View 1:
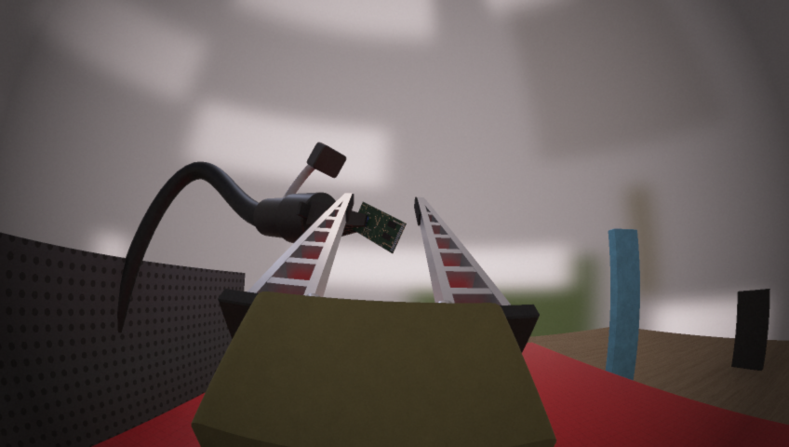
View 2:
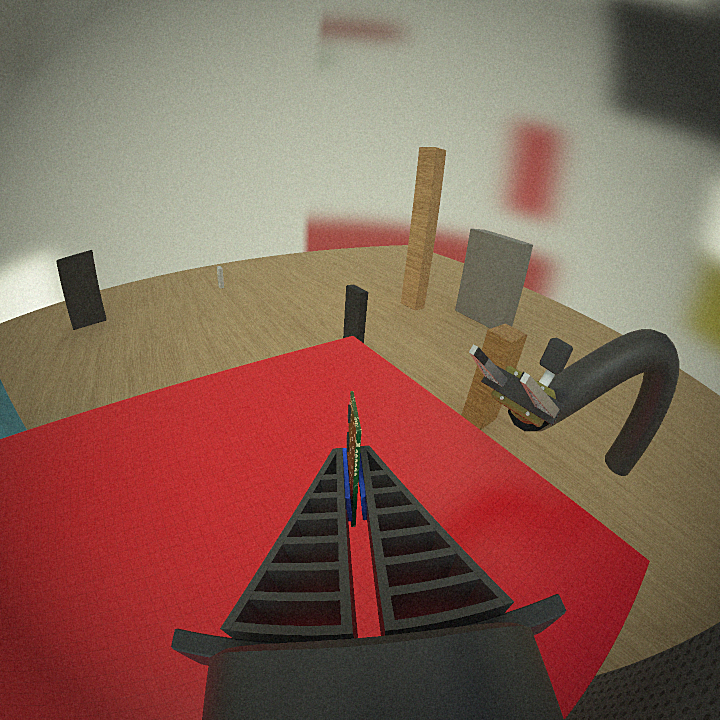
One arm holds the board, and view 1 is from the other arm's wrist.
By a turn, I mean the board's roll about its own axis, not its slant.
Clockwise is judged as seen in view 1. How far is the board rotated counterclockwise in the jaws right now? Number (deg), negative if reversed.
7
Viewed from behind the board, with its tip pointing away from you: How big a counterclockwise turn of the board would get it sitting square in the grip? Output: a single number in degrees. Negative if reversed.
7
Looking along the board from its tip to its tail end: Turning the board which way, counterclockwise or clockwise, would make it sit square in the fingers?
clockwise
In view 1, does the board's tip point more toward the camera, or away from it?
toward
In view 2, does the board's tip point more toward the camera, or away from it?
away
